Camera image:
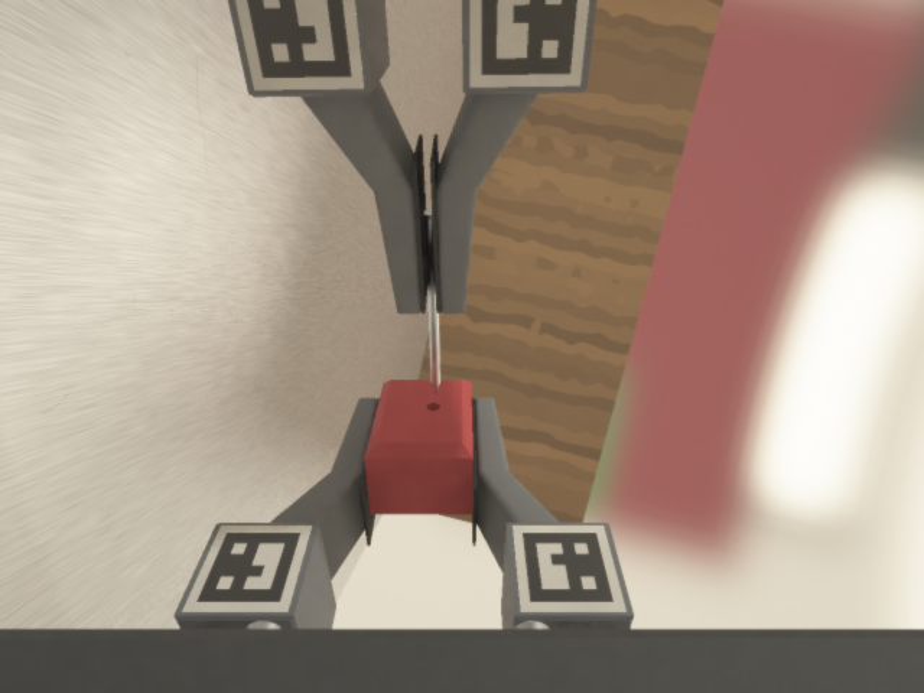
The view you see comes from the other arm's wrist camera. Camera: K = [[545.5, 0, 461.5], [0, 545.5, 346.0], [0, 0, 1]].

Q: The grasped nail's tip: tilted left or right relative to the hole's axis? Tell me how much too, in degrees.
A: 0°

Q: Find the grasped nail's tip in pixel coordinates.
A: (436, 393)

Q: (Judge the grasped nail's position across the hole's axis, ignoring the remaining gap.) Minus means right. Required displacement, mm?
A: 0.7 mm

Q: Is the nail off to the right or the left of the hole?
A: It's off to the right.

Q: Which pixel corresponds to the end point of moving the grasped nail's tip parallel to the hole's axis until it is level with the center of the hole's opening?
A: (436, 400)

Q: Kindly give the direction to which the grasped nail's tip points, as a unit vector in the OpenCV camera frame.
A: [0.01, 0.90, 0.44]

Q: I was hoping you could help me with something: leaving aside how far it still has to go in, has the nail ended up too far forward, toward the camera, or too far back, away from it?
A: back

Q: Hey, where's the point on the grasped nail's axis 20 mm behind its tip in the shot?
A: (433, 306)

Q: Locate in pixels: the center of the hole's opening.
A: (433, 406)

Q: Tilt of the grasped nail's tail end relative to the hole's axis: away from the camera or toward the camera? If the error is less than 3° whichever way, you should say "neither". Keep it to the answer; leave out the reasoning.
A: neither
